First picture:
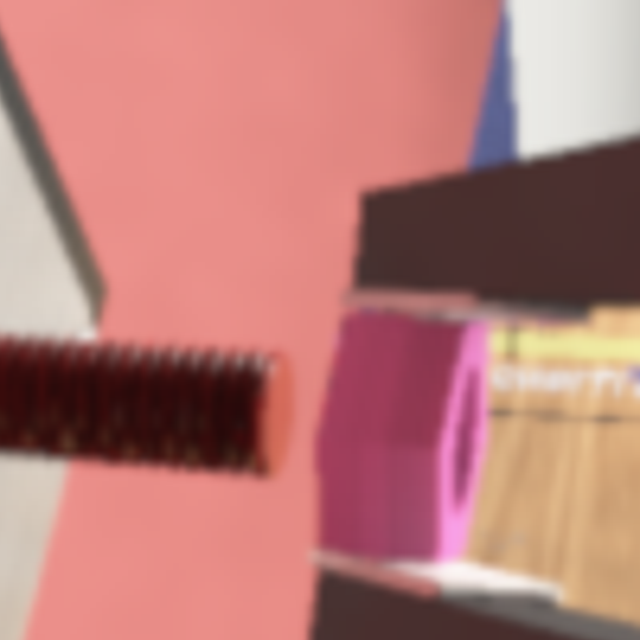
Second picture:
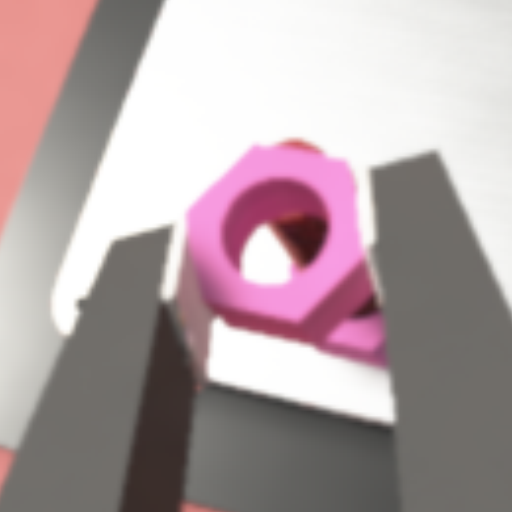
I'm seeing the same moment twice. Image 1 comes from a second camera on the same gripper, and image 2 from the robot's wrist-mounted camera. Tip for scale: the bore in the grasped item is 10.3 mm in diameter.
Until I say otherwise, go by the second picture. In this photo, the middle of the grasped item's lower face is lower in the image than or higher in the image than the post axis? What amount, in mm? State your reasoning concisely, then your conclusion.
Leading end at (295, 262), post at (287, 178)
Gap along the axis ≈ 7.5 mm
Pushed straight on, it lands at (315, 289)
Its miss has a component of 114.2 px toward the bottom of the picture
Scale that way ≈ 9.0 px/mm
Offset = 114.2 / 9.0 = 12.7 mm
=> 12.7 mm lower

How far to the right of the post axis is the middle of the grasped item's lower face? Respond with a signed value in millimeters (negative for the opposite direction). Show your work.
Leading end at (295, 262), post at (287, 178)
Gap along the axis ≈ 7.5 mm
Pushed straight on, it lands at (315, 289)
Its miss has a component of 29.6 px to the right
Scale that way ≈ 9.48 px/mm
Offset = 29.6 / 9.48 = 3.1 mm
=> 3.1
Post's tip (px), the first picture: (280, 415)
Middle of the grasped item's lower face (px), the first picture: (343, 428)
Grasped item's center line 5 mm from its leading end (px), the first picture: (415, 436)
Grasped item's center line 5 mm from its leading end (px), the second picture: (283, 243)
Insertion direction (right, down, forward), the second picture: [0.23, 0.38, 0.90]
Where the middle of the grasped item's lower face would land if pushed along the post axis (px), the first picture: (238, 421)
